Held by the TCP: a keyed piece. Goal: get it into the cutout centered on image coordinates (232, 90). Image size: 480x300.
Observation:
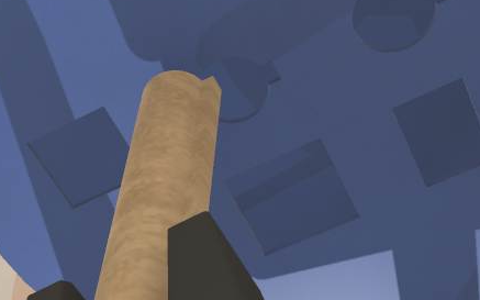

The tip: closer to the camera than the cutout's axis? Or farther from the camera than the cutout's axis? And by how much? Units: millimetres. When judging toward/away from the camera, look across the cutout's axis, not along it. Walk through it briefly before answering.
Tip at (176, 101), cutout at (232, 90)
Gap along the axis ≈ 6.6 mm
Pushed straight in, it lands at (176, 86)
Its miss has a component of 9.9 px closer to the camera
Scale that way ≈ 4.51 px/mm
Offset = 9.9 / 4.51 = 2.2 mm
Answer: 2.2 mm closer

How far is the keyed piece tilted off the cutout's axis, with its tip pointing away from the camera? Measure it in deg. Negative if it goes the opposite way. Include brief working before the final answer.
Tip at (176, 101)
50 mm back along its center line: (146, 268)
If it were straight, that would be at (180, 255)
The difference has a component of 12.1 px farther from the camera
At about 5.21 px/mm, that's 12.1 / 5.21 = 2.3 mm
Its tail end leans asin(2.3 / 50) = 3° that way, so its tip points closer to the camera
Answer: -3

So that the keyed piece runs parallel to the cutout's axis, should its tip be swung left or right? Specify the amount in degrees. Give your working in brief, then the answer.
Tip at (176, 101)
50 mm back along its center line: (146, 268)
If it were straight, that would be at (180, 255)
The difference has a component of 35.2 px left
At about 6.52 px/mm, that's 35.2 / 6.52 = 5.4 mm
Its tail end leans asin(5.4 / 50) = 6° that way, so its tip points right
Answer: 6° left
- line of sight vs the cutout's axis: 27°
